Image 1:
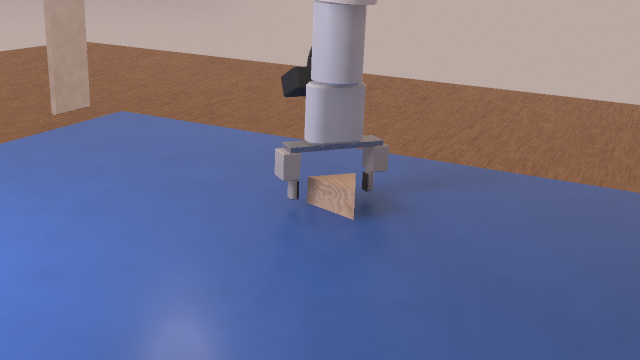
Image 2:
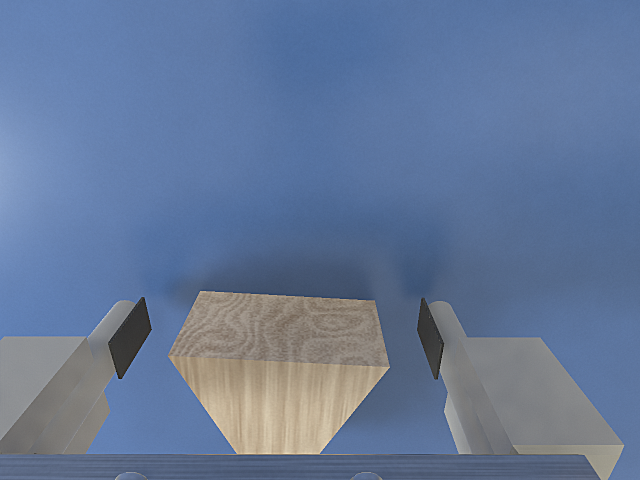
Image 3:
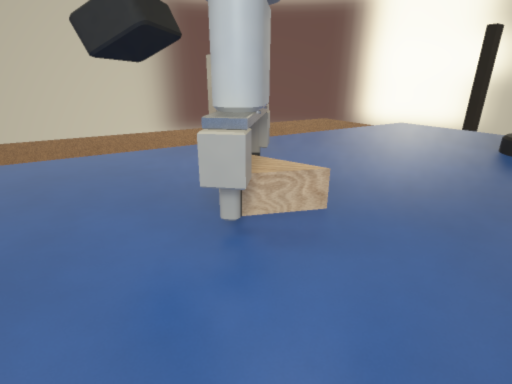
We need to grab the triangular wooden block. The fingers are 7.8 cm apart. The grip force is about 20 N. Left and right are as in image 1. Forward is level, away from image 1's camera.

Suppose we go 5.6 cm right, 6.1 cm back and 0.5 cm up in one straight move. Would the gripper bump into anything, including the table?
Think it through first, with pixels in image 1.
Path of the gripper's tip: (331, 194) to (391, 212)
Height above the table: 0.7 cm to 1.2 cm
Nothing is in the way.
Answer: No.
